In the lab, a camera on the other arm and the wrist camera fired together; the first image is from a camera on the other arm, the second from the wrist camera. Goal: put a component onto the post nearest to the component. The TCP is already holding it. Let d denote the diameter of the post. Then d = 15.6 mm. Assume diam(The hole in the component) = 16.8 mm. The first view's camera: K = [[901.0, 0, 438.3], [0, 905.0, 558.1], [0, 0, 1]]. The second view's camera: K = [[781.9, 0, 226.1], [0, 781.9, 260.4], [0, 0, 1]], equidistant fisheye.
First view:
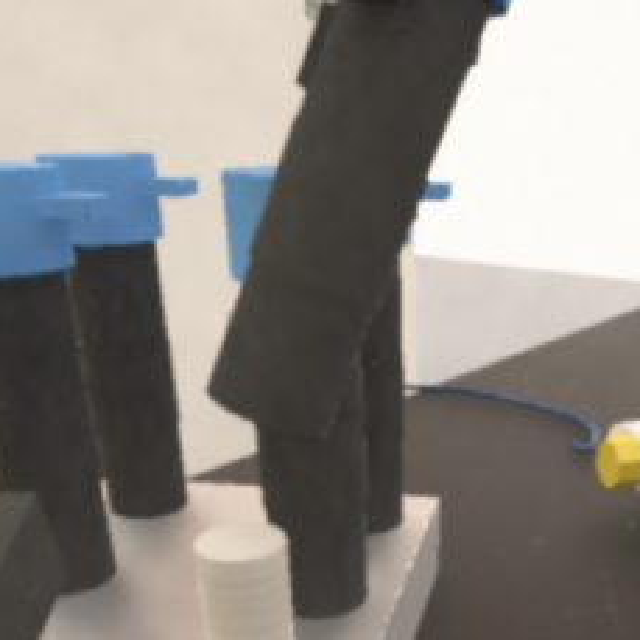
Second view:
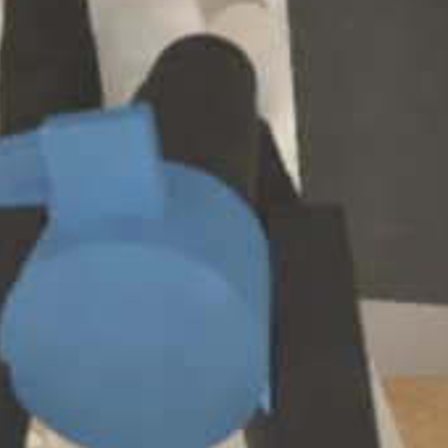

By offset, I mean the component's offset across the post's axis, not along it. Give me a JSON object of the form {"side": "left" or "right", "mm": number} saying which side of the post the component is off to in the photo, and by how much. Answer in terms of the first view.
{"side": "right", "mm": 6.6}
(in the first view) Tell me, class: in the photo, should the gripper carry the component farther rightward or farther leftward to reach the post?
It should carry it farther leftward.
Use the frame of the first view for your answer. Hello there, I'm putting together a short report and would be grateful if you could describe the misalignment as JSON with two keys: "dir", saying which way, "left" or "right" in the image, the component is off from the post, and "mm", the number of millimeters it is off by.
{"dir": "right", "mm": 6.6}
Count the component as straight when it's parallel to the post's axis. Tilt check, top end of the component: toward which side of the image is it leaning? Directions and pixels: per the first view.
Right
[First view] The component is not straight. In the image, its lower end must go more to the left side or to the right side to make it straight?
right
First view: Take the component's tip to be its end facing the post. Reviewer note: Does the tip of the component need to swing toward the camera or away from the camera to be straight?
The tip needs to swing 3° away from the camera.
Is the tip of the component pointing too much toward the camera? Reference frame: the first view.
Yes
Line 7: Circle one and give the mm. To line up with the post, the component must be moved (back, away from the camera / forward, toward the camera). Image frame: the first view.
Forward, toward the camera, 10.3 mm
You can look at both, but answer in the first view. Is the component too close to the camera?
No.
